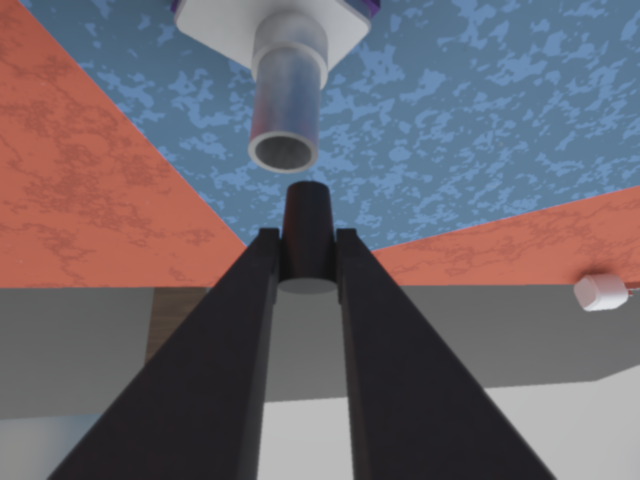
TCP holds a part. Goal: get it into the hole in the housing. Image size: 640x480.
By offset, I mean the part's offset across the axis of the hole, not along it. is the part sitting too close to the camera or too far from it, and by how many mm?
too far from the camera, 8 mm
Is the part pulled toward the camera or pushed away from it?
pushed
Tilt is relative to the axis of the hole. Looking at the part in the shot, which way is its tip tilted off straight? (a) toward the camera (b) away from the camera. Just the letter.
a
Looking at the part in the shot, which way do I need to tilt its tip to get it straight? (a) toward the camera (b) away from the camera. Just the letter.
b
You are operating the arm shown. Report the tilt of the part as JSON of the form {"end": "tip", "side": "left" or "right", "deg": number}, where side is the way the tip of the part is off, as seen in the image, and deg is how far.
{"end": "tip", "side": "left", "deg": 2}
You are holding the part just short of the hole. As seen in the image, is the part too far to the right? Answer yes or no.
Yes
